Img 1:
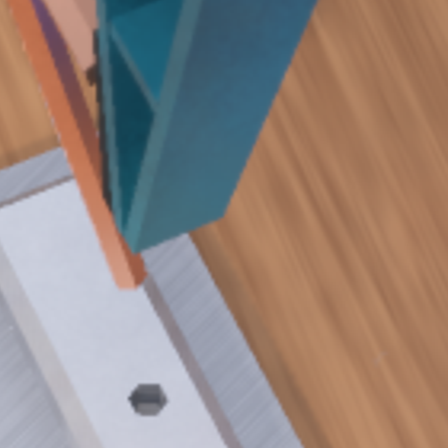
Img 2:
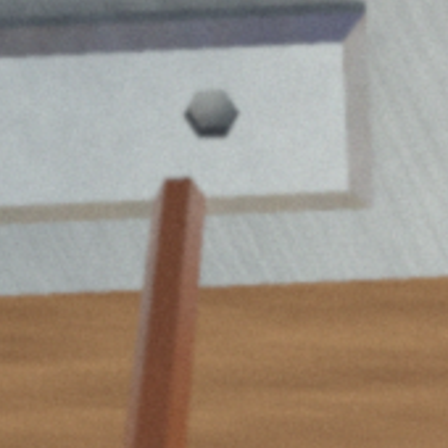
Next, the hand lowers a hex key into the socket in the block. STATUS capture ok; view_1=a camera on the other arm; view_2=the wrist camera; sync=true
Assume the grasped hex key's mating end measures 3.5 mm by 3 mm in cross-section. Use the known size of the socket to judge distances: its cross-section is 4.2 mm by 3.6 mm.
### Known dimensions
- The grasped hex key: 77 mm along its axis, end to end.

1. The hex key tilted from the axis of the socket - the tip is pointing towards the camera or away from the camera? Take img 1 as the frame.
Away

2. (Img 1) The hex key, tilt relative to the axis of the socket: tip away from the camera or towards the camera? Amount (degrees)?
Away, 3.7°

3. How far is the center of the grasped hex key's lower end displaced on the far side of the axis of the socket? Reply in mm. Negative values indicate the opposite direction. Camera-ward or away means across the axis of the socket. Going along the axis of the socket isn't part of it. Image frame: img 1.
0.7

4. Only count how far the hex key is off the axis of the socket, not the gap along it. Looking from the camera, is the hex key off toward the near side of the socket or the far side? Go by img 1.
Far side

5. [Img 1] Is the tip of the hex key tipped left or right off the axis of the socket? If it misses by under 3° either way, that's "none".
Right

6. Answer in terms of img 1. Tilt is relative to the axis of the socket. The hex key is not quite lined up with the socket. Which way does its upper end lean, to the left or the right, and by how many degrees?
To the left, 8.2°
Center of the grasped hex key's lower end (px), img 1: [129, 275]
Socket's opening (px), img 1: [148, 399]
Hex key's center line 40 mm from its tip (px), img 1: [46, 50]
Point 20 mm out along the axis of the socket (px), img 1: [143, 299]
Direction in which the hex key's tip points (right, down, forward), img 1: [0.16, 0.31, 0.94]
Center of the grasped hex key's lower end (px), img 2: [179, 197]
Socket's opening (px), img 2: [211, 114]
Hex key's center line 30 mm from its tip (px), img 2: [159, 397]
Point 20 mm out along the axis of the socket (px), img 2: [198, 173]
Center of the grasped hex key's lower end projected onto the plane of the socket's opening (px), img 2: [196, 126]
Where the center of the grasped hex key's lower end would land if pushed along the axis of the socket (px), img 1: [135, 393]
